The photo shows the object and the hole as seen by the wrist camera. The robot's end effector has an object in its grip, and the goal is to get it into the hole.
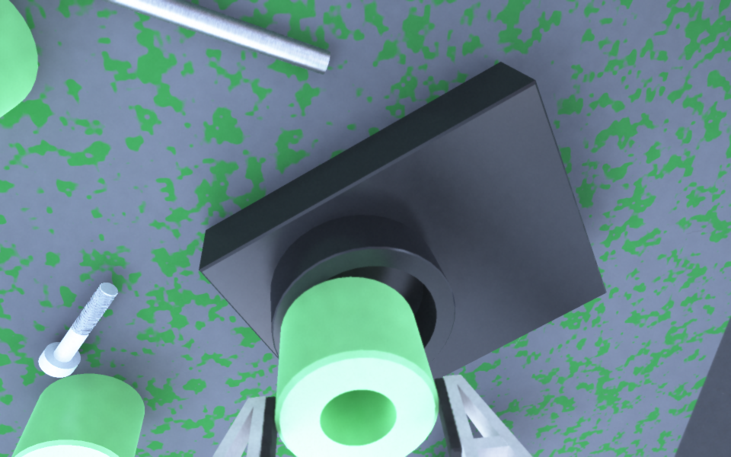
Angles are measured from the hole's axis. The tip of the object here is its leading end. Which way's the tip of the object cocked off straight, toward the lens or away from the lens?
Away
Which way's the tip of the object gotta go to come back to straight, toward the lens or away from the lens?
Toward
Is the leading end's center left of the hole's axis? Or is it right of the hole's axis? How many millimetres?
Left, 5.1 mm
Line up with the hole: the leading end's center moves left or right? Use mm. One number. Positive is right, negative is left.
5.1
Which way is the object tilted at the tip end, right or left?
Right
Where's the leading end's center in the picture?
(348, 334)
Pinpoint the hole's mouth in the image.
(366, 327)
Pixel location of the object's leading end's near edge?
(334, 279)
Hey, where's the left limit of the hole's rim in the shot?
(295, 346)
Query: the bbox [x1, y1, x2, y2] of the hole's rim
[293, 266, 436, 381]
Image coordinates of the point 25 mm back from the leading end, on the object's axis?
(356, 403)
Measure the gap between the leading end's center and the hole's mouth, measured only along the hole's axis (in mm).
1.8 mm
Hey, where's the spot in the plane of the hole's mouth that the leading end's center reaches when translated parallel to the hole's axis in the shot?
(347, 330)
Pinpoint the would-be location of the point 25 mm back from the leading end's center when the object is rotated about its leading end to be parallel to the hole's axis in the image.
(365, 406)
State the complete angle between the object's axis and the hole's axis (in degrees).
5.1 deg
